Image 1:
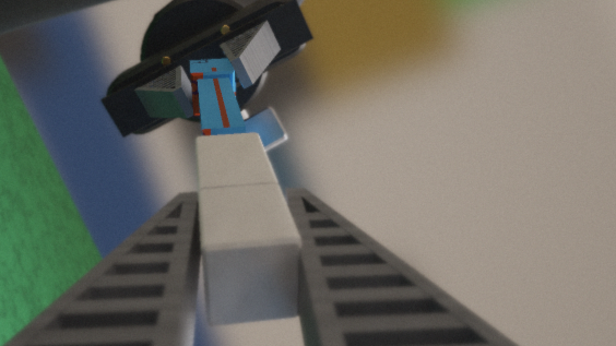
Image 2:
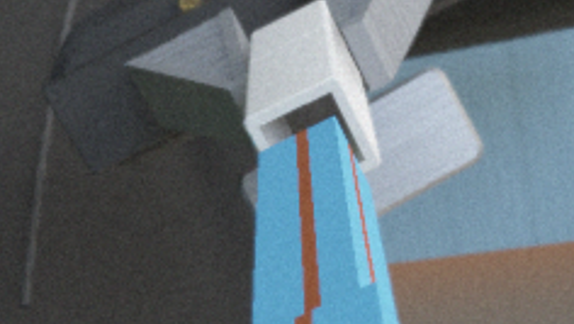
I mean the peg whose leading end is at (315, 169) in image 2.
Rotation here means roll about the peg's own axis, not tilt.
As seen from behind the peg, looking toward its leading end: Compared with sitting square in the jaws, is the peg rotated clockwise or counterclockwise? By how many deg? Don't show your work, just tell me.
Counterclockwise, 24°
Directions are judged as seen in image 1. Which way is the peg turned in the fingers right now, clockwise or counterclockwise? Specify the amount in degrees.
Clockwise, 24°
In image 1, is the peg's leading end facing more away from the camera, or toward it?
Toward
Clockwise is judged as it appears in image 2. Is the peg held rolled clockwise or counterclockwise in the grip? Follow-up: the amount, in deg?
Counterclockwise, 24°
